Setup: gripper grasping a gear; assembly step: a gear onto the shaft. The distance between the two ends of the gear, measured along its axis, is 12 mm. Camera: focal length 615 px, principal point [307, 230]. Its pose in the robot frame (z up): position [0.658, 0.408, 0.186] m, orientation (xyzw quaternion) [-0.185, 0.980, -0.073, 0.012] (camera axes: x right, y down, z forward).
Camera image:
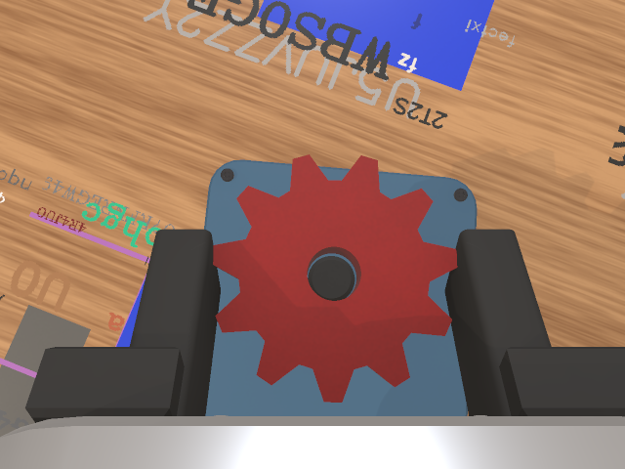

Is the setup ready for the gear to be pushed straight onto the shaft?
Yes. It's lined up and straight, so guide it straight on.

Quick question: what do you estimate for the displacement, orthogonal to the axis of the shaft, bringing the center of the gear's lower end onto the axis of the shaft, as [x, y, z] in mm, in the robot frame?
[0.0, 0.1, 0.0]

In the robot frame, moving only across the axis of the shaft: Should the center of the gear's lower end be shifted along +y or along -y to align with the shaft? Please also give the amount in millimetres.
+y, 0.1 mm
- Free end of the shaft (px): [331, 278]
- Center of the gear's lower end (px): [331, 277]
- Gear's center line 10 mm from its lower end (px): [333, 274]
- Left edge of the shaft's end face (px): [312, 278]
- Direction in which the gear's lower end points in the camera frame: [0.00, 0.15, 0.99]
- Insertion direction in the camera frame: [0.00, 0.15, 0.99]

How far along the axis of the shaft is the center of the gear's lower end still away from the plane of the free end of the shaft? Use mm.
Hard to tell from nearly end-on: about 0 to 14 mm. A look from the side would settle it.
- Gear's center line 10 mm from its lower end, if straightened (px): [333, 274]
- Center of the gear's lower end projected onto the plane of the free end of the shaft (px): [331, 278]
